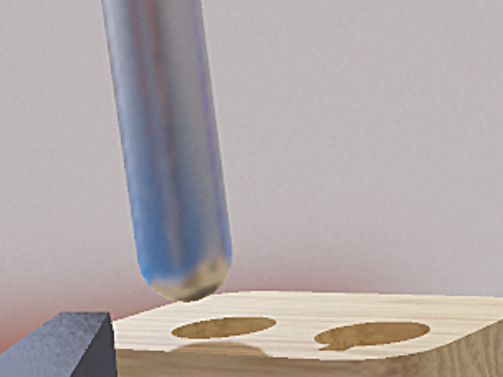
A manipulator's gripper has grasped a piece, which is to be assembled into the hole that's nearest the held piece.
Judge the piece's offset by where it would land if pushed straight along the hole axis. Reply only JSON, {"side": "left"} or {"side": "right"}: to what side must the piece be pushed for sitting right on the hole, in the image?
{"side": "right"}

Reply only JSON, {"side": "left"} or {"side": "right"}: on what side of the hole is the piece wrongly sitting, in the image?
{"side": "left"}

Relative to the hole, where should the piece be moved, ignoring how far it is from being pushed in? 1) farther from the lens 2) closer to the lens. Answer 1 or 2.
1

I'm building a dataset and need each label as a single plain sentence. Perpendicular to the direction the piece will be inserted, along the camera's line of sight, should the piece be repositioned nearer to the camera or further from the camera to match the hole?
It should be repositioned further from the camera.
